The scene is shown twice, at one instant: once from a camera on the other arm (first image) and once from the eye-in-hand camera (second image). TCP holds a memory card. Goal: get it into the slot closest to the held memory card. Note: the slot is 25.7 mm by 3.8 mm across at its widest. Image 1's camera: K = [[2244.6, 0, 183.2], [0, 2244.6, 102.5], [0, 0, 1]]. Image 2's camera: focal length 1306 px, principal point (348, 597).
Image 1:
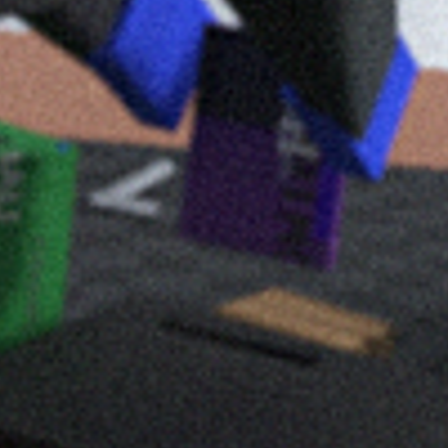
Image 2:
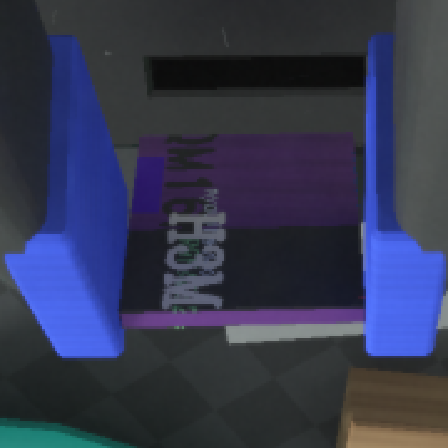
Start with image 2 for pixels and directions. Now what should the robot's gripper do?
Swing the memory card's rear end 3 degrees nearer to the camera, pivoting on its leading end. Move the memory card 0.9 mm to the right and 1.7 mm nearer to the camera. Then slide it straight in.
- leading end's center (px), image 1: (254, 253)
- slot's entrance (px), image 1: (232, 340)
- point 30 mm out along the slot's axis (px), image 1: (256, 139)
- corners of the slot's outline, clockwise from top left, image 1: (148, 322), (160, 316), (319, 358), (308, 365)
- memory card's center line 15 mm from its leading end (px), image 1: (267, 151)
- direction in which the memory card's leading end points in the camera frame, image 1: [-0.11, 0.98, 0.17]
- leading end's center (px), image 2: (247, 141)
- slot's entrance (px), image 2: (259, 75)
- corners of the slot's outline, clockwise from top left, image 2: (149, 61), (366, 59), (366, 90), (152, 92)
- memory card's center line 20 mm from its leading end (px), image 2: (245, 245)
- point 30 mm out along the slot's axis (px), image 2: (251, 208)
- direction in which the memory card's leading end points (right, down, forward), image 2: [-0.04, -0.76, 0.65]
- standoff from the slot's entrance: 12.9 mm
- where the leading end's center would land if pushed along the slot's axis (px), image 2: (251, 89)
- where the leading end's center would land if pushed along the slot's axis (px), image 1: (244, 339)
